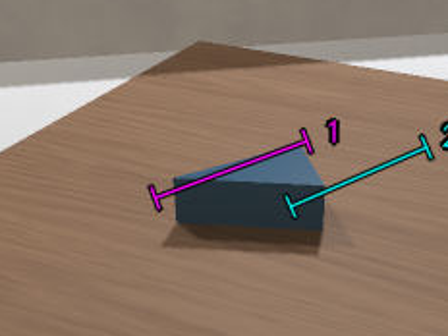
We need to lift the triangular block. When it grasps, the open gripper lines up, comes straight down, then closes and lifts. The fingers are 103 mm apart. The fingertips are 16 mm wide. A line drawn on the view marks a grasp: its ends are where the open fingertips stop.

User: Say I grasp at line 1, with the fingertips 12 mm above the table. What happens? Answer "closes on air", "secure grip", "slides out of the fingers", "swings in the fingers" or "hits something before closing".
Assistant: closes on air
